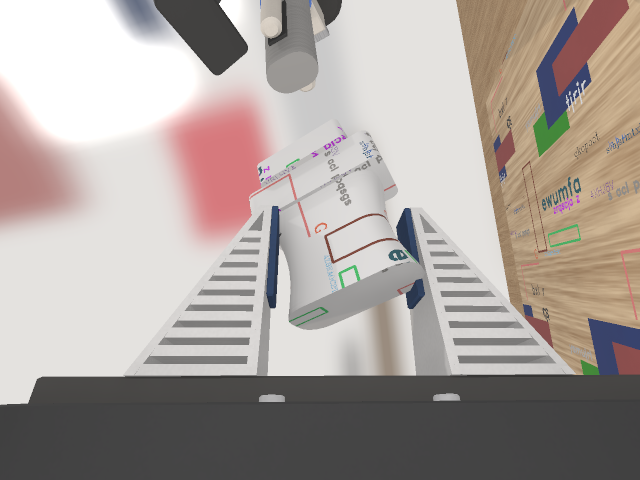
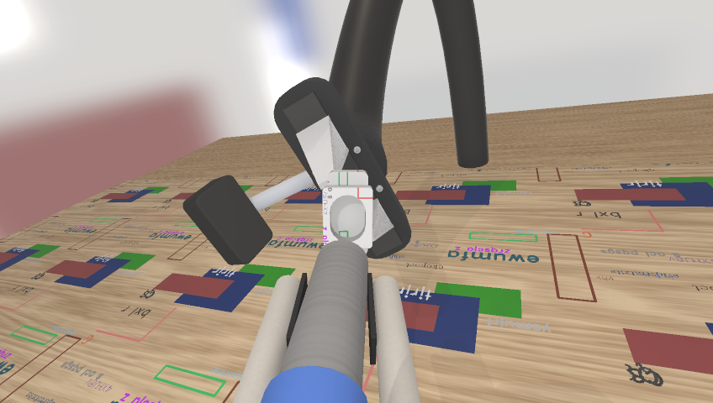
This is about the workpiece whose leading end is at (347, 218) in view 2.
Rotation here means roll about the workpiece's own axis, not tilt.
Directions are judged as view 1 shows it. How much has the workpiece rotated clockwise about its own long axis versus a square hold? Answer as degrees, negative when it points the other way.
-30
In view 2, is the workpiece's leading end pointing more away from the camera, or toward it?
Toward
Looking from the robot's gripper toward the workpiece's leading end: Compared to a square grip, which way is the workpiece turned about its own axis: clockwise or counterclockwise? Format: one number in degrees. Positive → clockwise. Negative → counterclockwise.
-30
